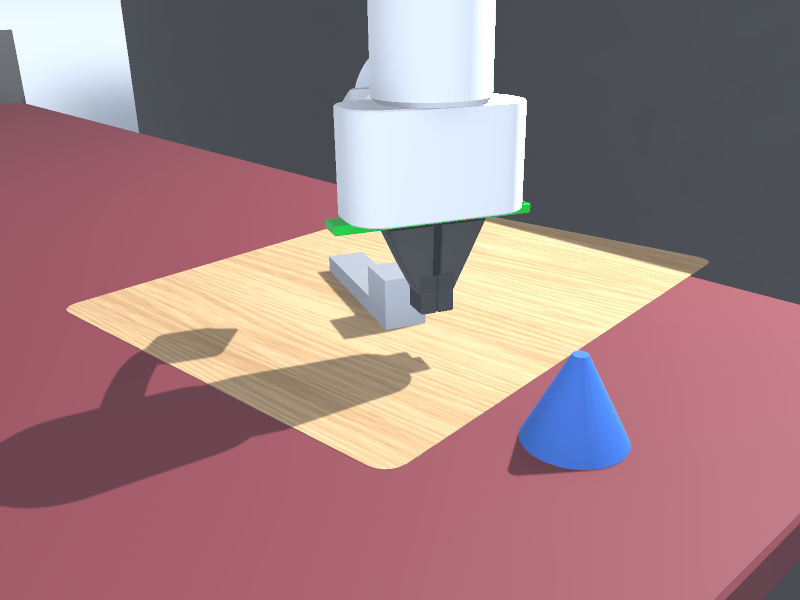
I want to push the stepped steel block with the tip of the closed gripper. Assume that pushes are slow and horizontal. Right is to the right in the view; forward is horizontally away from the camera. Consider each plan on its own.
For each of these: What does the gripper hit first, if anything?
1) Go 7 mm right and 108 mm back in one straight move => Nothing
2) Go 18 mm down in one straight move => Nothing
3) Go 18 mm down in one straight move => Nothing
